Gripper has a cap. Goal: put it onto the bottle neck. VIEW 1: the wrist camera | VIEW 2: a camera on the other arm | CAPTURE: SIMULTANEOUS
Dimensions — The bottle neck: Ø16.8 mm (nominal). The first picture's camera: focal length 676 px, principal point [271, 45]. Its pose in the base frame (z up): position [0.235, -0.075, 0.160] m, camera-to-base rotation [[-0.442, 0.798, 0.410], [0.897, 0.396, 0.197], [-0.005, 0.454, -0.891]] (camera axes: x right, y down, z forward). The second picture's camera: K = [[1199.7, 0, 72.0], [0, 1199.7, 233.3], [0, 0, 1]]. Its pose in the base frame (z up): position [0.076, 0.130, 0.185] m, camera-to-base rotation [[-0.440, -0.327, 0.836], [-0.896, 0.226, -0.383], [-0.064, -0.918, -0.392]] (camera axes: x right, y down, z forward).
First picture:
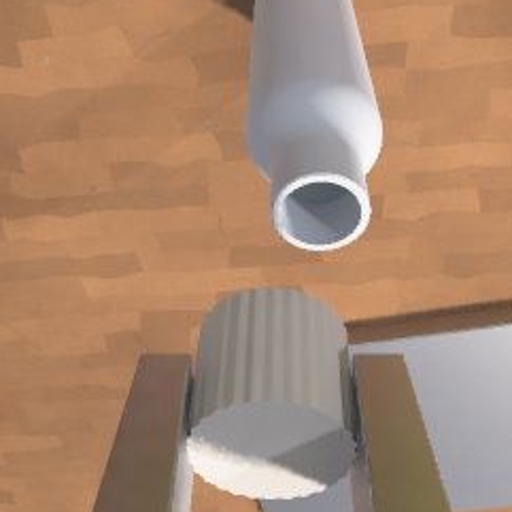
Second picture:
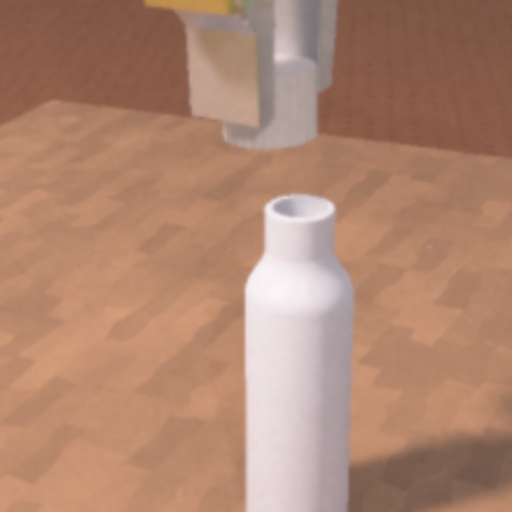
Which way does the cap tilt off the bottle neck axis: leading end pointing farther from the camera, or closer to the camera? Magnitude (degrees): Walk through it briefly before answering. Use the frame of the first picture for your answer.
Leading end at [273, 338]
10 mm back along its center line: [272, 398]
If it were straight, that would be at [273, 396]
The difference has a component of 1.9 px farther from the camera
At about 4.54 px/mm, that's 1.9 / 4.54 = 0.4 mm
Its rear end leans asin(0.4 / 10) = 2° that way, so its leading end points closer to the camera
Final answer: closer, 2°
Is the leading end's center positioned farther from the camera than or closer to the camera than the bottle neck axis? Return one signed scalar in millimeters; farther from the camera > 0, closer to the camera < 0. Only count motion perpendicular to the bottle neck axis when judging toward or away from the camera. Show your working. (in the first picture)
The first picture: leading end at [273, 338], bottle neck at [320, 214]
The second picture: leading end at [270, 135], bottle neck at [300, 207]
Let g be the gap along the axis, d the offset away from the first picture's camera, and s the offset to the right in the first picture
s ≈ -8.5 mm
In the first picture it looks 18.3 mm out along the axis: 0.66 g + 0.75 d + 0.04 s = 18.3
In the second picture it looks -7.6 mm across the axis (right is positive): -0.91 d - 0.42 s = -7.6
Solving: g = 14.3 mm, d = 12.3 mm
Final answer: 12.3
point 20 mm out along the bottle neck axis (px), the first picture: [329, 310]
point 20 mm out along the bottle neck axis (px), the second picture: [301, 129]
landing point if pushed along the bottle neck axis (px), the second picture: [270, 188]
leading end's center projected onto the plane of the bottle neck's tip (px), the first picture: [273, 270]
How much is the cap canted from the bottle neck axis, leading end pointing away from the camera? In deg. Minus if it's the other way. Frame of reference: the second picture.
-2
